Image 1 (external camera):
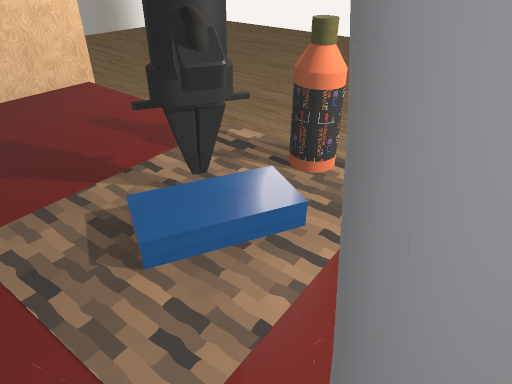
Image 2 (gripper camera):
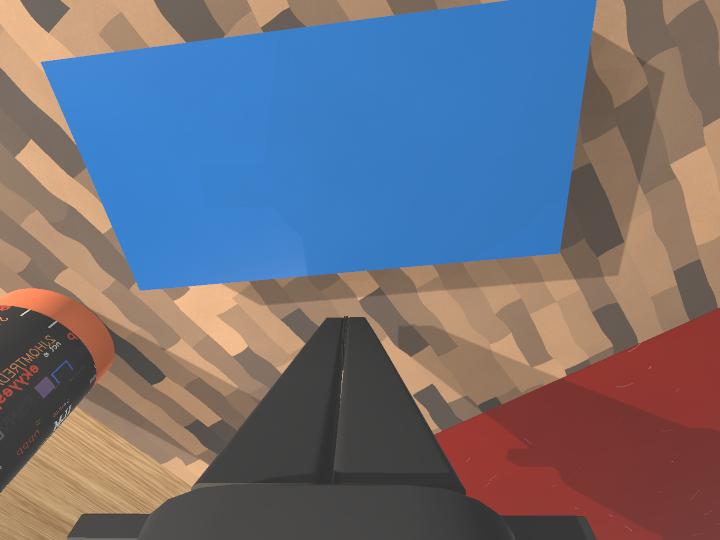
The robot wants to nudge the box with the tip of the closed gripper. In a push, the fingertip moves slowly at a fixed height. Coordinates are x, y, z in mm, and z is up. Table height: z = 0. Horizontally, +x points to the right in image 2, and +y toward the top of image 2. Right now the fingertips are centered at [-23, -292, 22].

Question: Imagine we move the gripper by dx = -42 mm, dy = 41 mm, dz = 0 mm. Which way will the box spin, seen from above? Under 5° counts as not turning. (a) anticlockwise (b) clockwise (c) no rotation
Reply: b

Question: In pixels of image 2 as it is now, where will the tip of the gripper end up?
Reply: [232, 236]

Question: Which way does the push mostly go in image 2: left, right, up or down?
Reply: left

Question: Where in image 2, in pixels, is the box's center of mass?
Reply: [330, 158]

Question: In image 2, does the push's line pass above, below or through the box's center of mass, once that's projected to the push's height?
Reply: Below it

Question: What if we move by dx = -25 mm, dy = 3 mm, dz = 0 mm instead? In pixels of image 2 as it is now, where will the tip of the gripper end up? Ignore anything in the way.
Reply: [286, 322]
